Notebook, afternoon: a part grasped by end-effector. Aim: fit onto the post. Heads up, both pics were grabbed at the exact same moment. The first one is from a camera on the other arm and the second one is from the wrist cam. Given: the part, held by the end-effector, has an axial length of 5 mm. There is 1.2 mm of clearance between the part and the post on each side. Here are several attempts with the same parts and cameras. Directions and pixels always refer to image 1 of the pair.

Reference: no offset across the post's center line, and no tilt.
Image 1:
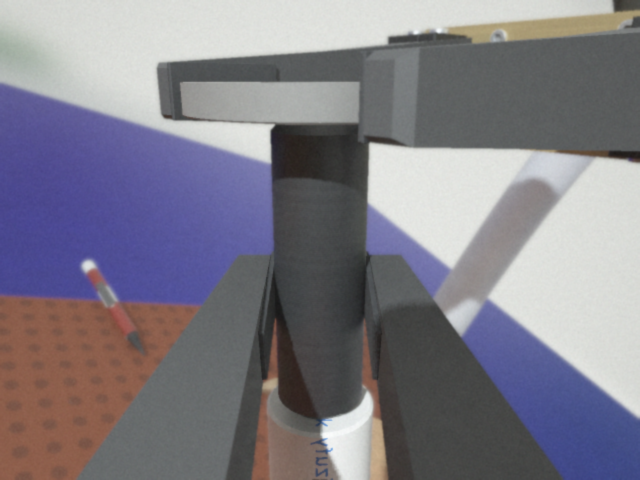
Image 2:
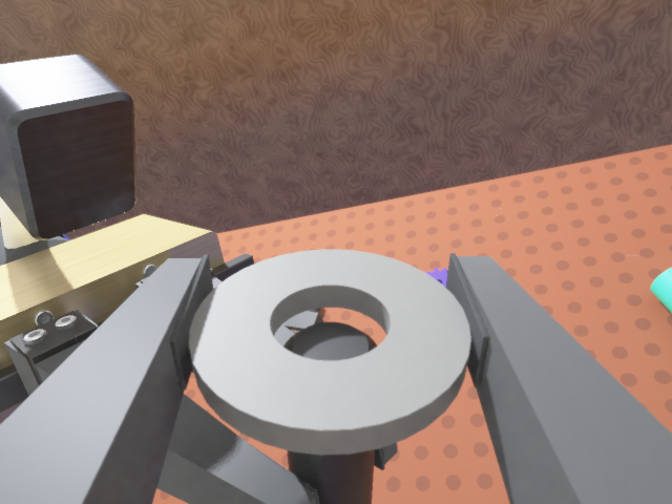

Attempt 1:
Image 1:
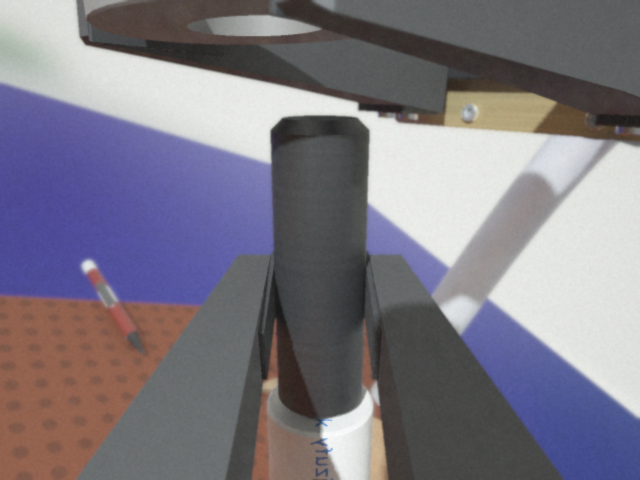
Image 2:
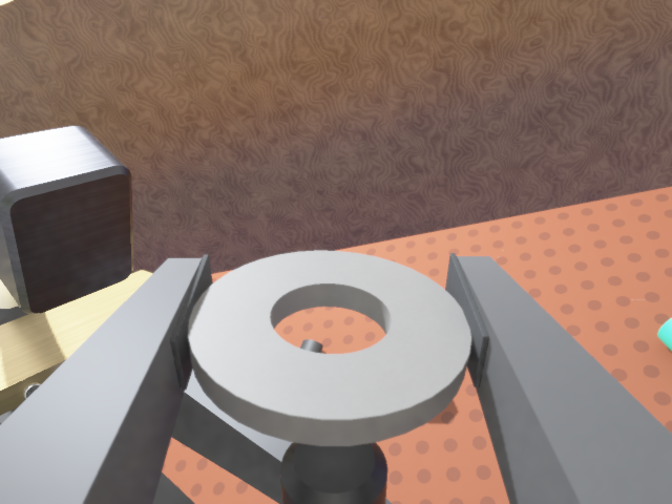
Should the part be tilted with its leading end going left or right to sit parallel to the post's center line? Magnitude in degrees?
Left, 1.3°
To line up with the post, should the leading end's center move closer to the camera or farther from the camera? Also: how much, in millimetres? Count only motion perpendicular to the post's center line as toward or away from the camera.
Farther, 8.4 mm
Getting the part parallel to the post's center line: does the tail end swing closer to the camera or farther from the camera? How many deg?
Closer, 2.3°
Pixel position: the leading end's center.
(258, 27)
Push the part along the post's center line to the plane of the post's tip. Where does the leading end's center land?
(261, 121)
